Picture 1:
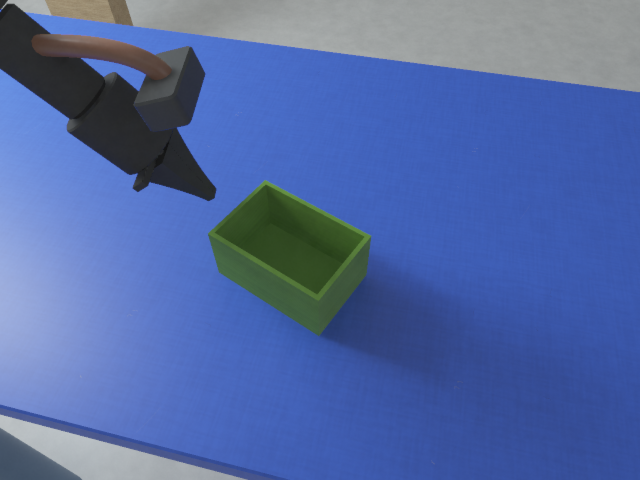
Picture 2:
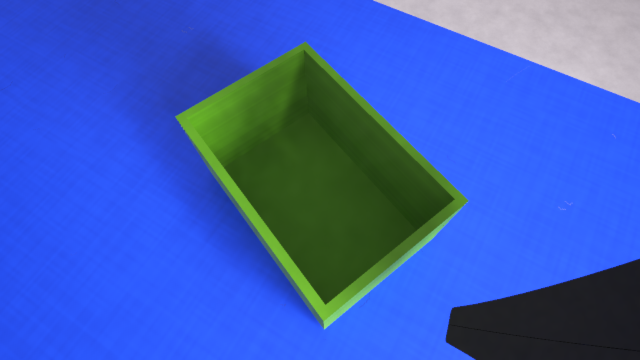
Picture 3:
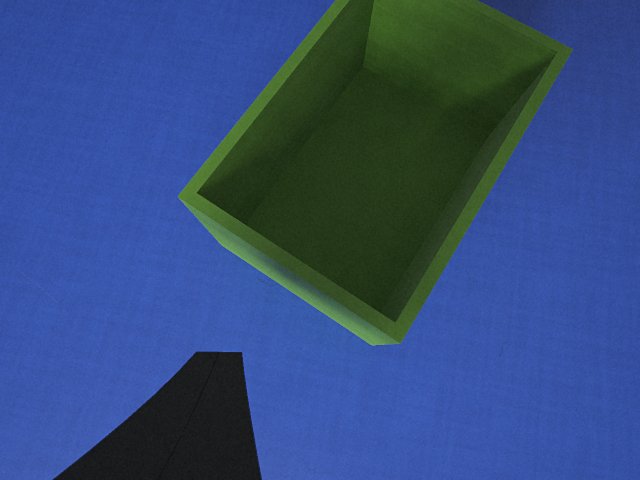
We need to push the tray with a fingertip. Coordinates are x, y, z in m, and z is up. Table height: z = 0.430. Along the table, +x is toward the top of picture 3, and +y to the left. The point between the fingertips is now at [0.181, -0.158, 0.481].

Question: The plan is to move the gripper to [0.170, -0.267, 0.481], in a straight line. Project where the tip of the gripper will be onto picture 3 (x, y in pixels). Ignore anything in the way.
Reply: [614, 401]

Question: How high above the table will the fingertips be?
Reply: 0.051 m

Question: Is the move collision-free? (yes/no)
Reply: yes
